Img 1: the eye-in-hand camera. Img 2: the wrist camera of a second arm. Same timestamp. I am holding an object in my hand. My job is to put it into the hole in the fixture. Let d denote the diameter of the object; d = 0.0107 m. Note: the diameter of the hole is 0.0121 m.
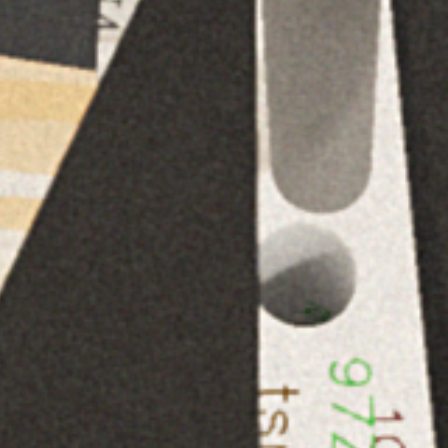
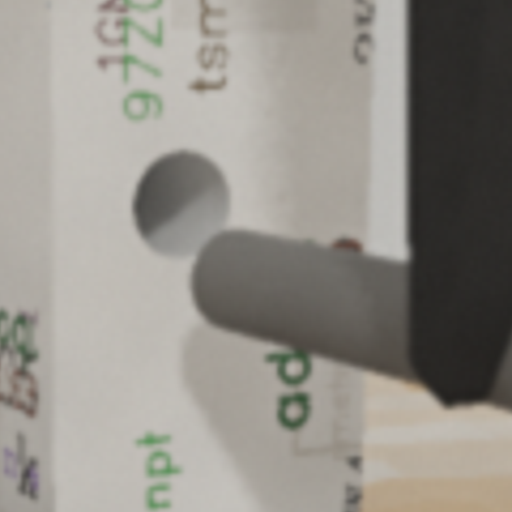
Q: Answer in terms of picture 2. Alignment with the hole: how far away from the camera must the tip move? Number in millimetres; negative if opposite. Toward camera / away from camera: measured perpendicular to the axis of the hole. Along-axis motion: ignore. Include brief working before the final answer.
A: Picture 2: tip at [229, 278], hole at [182, 205]
Picture 1: tip at [321, 171], hole at [303, 274]
Let g be the gap along the axis, d the offset away from picture 2's camera, and s the offset downward in picture 2
s ≈ 6.4 mm
In picture 2 it looks 6.2 mm out along the axis: 0.47 g + 0.88 d - 0.03 s = 6.2
In picture 1 it looks 0.9 mm across the axis (right is positive): -0.99 d + 0.14 s = 0.9
Solving: g = 13.6 mm, d = 0.0 mm
Answer: 0.0
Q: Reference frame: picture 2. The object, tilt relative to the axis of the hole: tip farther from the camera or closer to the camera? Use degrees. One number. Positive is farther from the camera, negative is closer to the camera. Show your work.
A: If it were straight, the object would be seen about 30° from end-on
It's seen about 32° from end-on
Its tail end leans 32 - 30 = 2° farther from the camera, so its tip points closer to the camera
Answer: -2
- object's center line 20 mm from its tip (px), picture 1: [321, 86]
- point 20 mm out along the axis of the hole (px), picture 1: [309, 204]
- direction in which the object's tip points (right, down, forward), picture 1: [0.05, 0.58, 0.81]
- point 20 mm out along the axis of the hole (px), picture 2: [273, 224]
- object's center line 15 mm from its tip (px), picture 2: [308, 297]
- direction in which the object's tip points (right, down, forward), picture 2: [-0.54, -0.17, 0.82]
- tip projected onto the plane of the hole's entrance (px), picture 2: [169, 262]
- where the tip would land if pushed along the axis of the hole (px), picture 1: [316, 220]
